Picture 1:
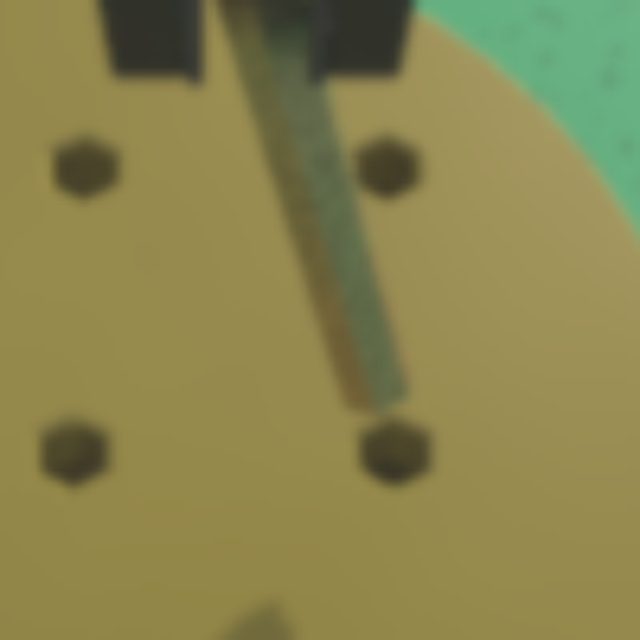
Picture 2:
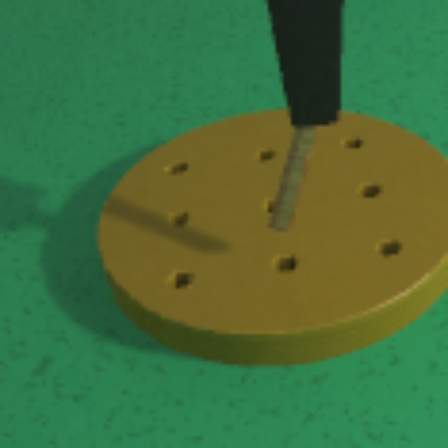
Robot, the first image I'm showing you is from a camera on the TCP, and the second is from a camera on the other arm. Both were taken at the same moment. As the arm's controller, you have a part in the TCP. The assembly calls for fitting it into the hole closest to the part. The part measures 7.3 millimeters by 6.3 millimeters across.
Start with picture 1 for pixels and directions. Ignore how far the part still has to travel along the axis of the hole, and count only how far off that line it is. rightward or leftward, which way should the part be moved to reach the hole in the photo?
rightward
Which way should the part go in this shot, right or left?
It should go right.
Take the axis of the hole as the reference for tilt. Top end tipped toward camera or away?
away
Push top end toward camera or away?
toward
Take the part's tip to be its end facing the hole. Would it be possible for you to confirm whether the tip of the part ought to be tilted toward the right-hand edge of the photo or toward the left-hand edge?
It ought to be tilted toward the left-hand edge.
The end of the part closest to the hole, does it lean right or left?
It leans right.
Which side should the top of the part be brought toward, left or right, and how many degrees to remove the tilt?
Right, 20°
